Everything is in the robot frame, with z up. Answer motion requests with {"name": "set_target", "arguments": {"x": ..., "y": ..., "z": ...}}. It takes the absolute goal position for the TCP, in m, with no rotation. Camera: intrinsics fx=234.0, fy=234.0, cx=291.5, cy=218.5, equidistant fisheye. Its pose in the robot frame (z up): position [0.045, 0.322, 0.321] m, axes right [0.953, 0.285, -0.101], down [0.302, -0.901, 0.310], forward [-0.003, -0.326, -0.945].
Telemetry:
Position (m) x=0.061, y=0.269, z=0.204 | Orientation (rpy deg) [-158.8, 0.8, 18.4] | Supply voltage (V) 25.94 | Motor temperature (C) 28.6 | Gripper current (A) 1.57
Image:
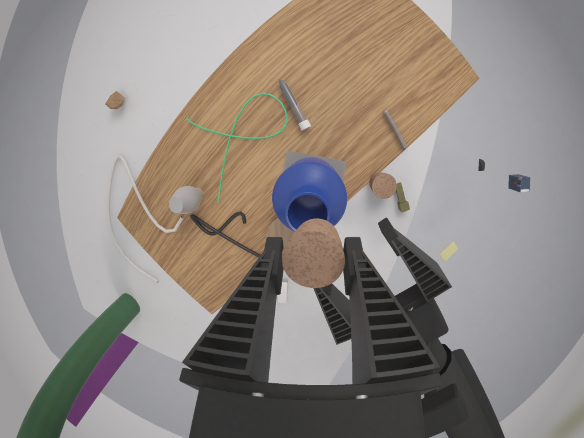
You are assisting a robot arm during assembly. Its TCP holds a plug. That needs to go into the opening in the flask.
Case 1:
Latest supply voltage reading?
25.94 V
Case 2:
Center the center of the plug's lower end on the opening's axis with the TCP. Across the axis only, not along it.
{"name": "set_target", "arguments": {"x": 0.052, "y": 0.271, "z": 0.204}}
